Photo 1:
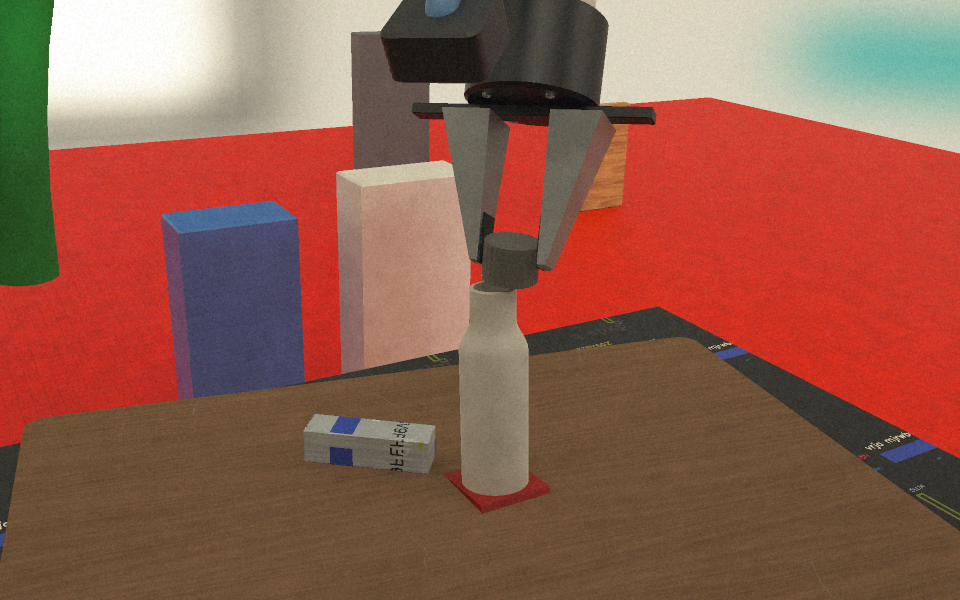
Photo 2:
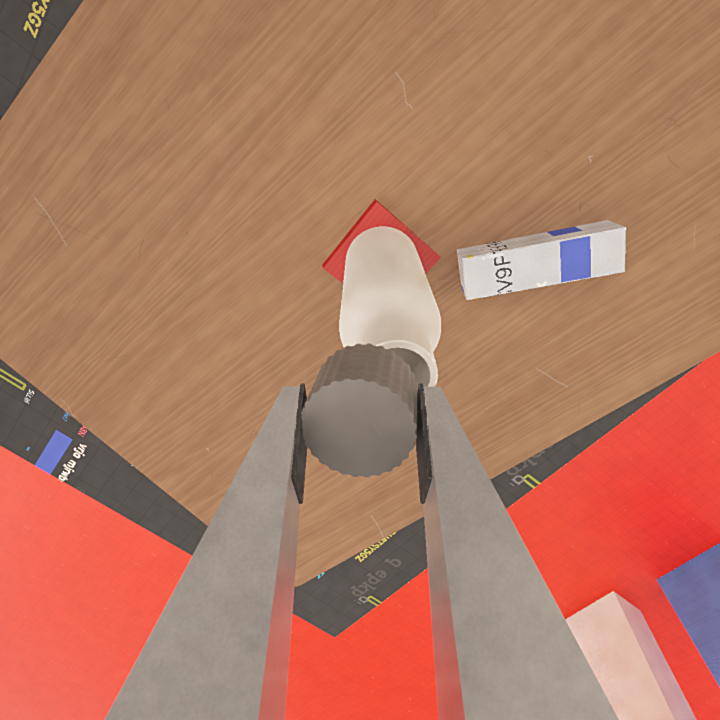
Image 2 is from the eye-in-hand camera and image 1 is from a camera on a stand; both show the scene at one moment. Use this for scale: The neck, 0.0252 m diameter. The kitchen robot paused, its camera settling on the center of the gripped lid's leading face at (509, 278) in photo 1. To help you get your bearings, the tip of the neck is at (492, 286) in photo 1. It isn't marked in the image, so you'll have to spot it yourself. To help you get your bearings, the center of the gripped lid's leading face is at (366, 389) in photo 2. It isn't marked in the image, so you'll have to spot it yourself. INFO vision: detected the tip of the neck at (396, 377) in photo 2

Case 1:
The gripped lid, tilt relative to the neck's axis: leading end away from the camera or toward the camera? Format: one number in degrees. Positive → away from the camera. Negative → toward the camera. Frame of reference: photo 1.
6
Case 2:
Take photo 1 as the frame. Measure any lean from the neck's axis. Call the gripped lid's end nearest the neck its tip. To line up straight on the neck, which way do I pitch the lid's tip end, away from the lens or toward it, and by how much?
Toward the lens, 6°
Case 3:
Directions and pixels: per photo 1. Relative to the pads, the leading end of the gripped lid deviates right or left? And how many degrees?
Left, 7 degrees
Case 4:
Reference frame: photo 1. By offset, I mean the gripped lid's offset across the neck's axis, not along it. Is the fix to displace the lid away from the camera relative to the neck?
Yes
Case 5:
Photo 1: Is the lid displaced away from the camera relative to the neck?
No
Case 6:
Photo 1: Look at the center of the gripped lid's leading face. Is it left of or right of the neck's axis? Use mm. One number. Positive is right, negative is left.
9
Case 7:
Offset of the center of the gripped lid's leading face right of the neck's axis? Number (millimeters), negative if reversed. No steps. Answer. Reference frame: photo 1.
9
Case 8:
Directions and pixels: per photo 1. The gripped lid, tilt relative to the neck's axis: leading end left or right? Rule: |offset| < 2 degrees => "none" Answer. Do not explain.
Left
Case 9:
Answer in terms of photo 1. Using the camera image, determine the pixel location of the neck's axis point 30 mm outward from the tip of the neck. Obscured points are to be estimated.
(491, 231)
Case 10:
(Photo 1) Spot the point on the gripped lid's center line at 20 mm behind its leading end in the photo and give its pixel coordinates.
(512, 242)
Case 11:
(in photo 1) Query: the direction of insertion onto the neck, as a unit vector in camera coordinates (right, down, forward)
[0.02, 0.96, 0.29]
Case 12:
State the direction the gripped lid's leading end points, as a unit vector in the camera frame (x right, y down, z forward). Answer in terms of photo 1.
[-0.07, 0.92, 0.38]
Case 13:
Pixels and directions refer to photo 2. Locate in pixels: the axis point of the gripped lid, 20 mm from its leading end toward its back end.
(358, 428)
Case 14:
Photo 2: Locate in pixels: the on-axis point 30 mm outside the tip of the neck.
(404, 442)
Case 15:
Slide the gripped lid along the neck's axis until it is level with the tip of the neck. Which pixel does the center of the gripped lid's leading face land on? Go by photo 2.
(366, 380)
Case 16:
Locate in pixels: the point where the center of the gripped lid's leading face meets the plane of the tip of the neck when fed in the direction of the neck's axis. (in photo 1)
(509, 287)
